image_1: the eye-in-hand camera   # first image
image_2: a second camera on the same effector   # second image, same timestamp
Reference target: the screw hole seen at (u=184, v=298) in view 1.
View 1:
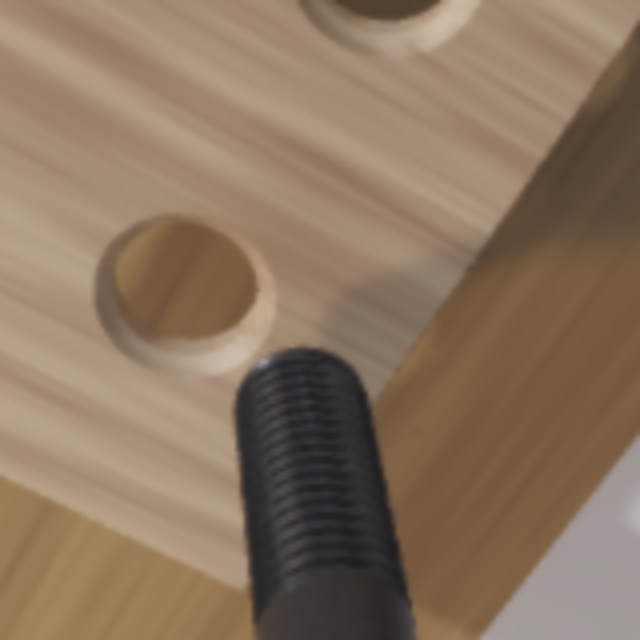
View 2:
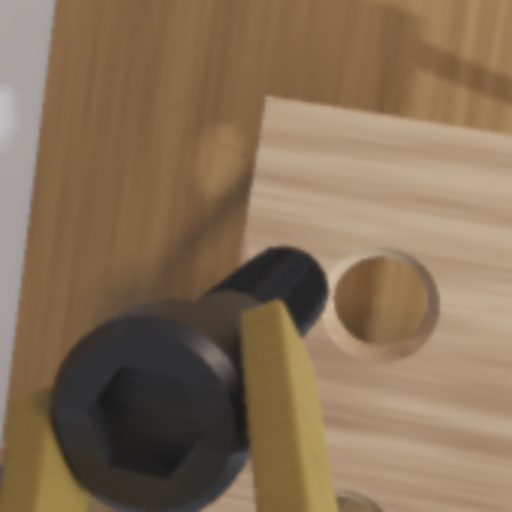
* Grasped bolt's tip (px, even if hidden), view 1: x=300, y=403
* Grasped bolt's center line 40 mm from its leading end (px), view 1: x=331, y=611
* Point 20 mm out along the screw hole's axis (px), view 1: x=168, y=382
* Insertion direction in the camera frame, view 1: [0.00, -0.59, 0.81]
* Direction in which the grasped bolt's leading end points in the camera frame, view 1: [-0.11, -0.60, 0.79]
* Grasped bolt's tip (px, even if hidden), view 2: x=286, y=288
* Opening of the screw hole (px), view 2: x=379, y=305
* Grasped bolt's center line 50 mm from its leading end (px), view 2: x=219, y=352
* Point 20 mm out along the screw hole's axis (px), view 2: x=378, y=326
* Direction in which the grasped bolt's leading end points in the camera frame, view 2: [0.27, -0.15, 0.95]
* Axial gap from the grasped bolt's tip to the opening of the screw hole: 7.3 mm
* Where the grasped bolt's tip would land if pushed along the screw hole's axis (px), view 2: x=289, y=281
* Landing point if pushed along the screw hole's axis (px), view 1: x=302, y=372
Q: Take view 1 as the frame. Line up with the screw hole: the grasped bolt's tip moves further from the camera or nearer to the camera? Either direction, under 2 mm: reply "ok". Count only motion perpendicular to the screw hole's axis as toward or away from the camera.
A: Nearer
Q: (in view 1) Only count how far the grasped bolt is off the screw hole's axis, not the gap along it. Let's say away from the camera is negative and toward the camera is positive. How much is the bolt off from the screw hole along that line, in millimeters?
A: -7.7 mm
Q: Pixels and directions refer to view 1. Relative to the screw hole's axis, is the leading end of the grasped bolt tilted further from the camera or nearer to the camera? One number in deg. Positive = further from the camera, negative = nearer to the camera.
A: -0.2
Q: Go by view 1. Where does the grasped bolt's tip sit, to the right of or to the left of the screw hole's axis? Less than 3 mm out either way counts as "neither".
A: Right
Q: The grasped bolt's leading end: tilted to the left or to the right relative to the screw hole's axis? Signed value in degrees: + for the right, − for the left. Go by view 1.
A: -6.4
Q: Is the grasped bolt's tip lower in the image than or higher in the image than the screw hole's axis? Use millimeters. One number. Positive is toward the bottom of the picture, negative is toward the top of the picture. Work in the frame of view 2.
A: -3.8
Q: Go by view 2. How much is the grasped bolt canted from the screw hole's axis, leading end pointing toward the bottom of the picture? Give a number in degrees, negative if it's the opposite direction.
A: -1.4
